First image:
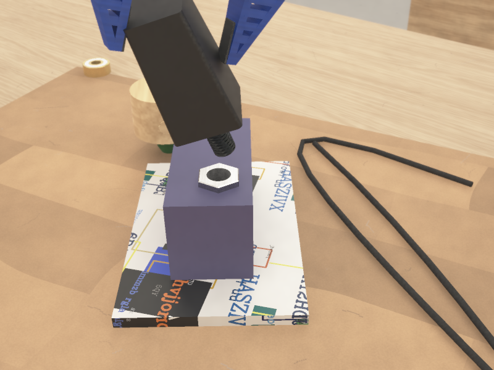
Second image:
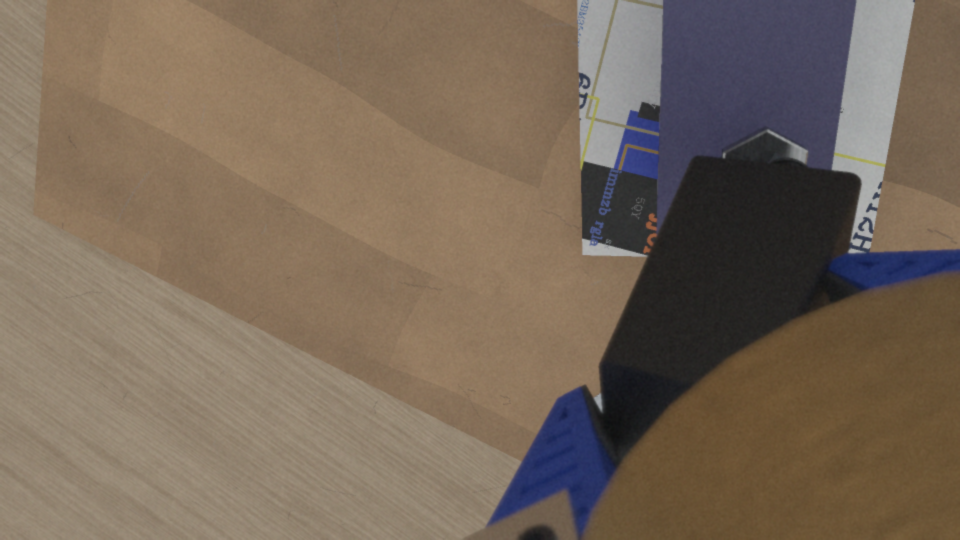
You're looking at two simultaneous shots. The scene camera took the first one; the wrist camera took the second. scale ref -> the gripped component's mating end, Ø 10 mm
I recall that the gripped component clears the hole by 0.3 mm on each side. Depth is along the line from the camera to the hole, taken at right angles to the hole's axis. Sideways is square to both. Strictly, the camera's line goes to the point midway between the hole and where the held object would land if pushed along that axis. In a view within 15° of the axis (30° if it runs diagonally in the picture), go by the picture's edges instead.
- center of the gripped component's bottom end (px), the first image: [225, 149]
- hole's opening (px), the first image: [218, 174]
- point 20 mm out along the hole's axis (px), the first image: [216, 134]
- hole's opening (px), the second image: [763, 173]
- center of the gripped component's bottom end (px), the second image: [787, 177]
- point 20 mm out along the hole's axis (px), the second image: [776, 206]
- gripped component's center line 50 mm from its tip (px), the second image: [719, 333]
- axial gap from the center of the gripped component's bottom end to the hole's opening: 11 mm
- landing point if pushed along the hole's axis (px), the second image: [779, 161]
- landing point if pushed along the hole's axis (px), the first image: [225, 170]
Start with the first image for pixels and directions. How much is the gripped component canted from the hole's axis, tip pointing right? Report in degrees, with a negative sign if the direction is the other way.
19
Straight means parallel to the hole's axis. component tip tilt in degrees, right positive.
19
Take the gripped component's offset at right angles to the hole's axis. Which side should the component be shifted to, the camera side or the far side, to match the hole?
The camera side, 3 mm.
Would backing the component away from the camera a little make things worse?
Yes
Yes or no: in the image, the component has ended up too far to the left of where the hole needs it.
No
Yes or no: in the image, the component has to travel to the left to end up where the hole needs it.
Yes
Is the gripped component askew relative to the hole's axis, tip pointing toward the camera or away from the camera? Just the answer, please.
away
